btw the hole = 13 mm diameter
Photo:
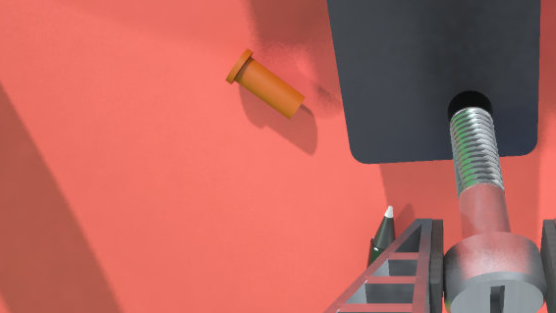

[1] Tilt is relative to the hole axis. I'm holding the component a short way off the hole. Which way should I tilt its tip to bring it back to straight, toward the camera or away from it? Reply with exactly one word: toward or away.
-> away
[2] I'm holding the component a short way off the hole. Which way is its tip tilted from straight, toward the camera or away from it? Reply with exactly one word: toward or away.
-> toward
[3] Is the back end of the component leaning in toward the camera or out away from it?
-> away
